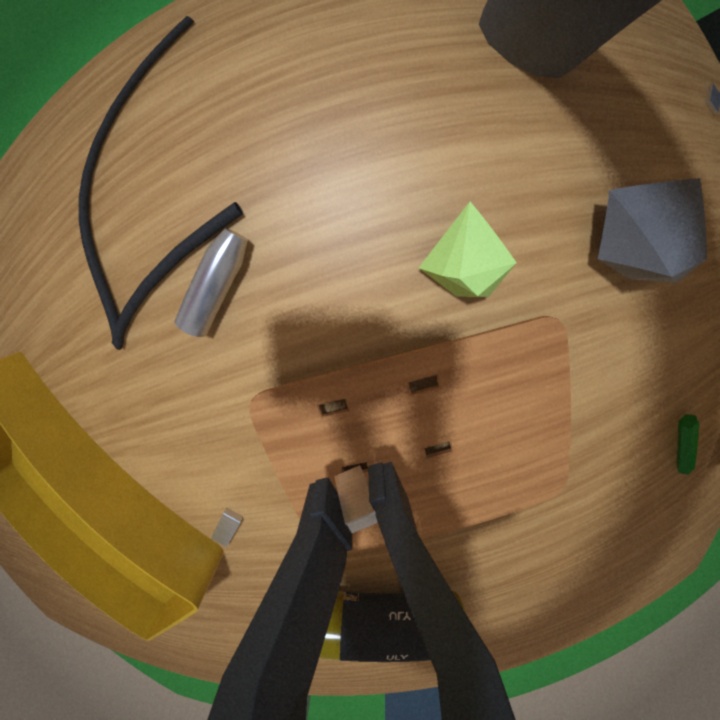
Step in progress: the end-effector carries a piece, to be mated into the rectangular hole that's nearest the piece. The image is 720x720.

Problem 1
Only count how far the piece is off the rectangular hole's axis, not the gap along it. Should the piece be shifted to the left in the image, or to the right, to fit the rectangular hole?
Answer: It should be shifted to the right.
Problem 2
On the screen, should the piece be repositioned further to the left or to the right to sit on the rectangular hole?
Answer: It should be repositioned further to the right.
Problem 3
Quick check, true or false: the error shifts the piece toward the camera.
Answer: True
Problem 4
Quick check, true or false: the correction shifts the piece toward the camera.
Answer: False
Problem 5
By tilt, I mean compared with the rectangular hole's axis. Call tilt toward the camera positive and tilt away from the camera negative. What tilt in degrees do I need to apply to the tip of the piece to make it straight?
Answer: +5°
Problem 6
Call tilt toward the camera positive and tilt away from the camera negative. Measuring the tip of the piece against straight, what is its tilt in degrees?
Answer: -5°
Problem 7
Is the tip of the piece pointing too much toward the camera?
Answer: No
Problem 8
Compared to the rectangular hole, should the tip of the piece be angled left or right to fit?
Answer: Right.
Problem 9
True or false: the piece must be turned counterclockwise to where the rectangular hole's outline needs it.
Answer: False
